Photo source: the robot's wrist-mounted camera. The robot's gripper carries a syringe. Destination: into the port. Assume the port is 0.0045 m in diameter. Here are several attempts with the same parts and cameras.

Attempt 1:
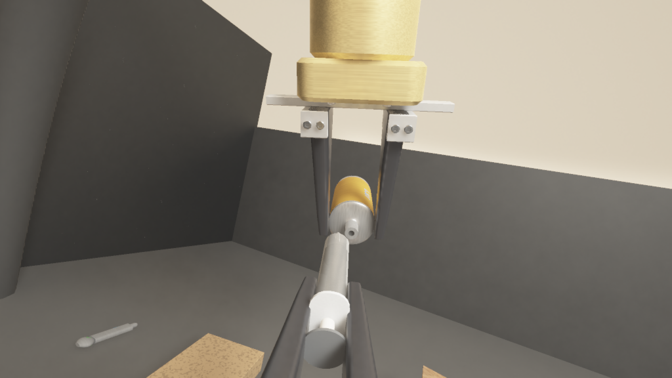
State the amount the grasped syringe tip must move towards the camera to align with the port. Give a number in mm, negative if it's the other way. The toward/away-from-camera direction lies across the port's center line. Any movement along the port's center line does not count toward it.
0
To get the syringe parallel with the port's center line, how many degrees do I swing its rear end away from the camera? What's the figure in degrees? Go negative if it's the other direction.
0
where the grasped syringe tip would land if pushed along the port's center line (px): (338, 232)
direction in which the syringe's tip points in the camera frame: [0.06, -0.31, 0.95]
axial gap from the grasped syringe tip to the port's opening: 3 mm

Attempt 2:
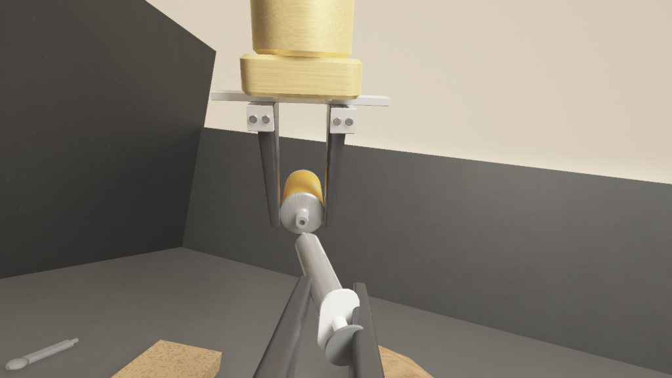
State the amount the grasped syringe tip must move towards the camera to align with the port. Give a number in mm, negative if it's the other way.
+1
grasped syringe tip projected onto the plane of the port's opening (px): (303, 223)
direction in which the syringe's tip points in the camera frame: [-0.27, -0.31, 0.91]
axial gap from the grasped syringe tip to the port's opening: 18 mm

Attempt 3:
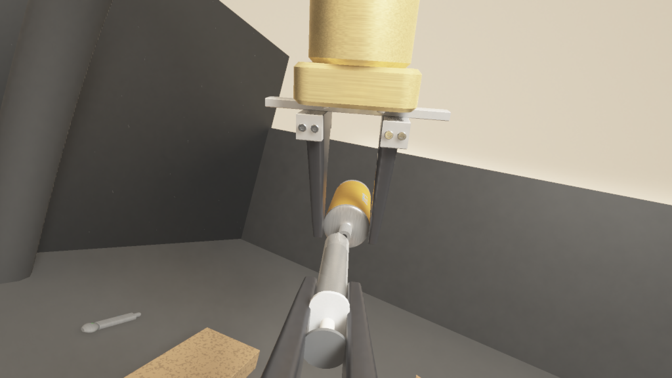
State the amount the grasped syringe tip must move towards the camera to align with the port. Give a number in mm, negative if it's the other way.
-3
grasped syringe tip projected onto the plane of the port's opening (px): (338, 231)
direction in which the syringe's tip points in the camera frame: [0.06, -0.31, 0.95]
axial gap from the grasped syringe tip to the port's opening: 4 mm

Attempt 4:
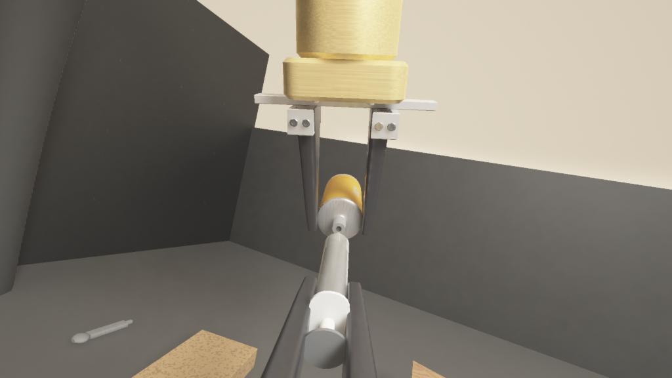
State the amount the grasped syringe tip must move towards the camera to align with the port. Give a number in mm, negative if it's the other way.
0
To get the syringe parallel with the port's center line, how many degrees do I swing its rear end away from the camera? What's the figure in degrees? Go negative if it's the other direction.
0
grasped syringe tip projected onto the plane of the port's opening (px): (338, 228)
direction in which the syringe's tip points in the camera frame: [0.06, -0.31, 0.95]
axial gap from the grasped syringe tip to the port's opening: 9 mm

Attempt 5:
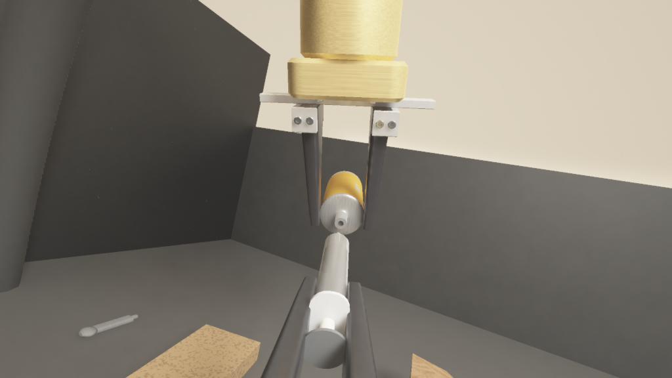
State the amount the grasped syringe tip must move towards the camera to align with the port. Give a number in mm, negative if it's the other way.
+1
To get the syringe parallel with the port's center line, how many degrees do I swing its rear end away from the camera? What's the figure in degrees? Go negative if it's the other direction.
0
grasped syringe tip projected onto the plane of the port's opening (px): (339, 224)
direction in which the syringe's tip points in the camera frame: [0.06, -0.31, 0.95]
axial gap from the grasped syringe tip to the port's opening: 18 mm

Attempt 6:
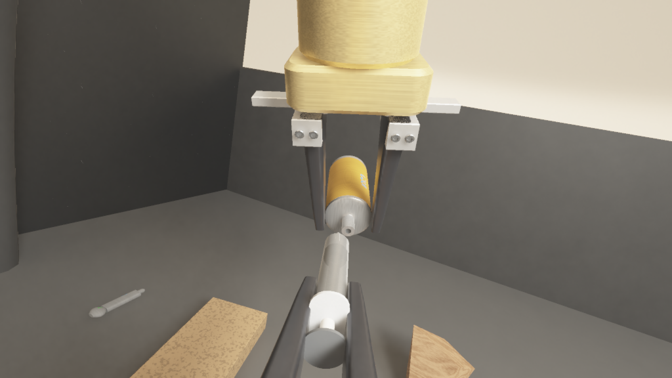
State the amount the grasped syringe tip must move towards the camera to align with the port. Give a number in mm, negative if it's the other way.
+1
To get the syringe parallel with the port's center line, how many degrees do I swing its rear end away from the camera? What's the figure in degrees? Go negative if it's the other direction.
+13
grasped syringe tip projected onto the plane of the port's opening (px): (338, 231)
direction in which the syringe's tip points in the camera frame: [0.06, -0.31, 0.95]
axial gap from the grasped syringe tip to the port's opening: 2 mm

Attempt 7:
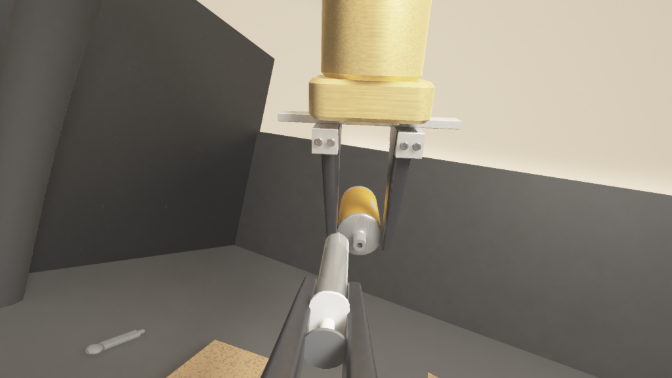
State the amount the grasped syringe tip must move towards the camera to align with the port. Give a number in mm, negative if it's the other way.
-12
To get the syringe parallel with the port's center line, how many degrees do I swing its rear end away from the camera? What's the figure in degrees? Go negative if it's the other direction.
0
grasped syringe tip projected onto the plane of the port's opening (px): (338, 230)
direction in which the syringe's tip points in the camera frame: [0.06, -0.31, 0.95]
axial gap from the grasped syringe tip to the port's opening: 6 mm
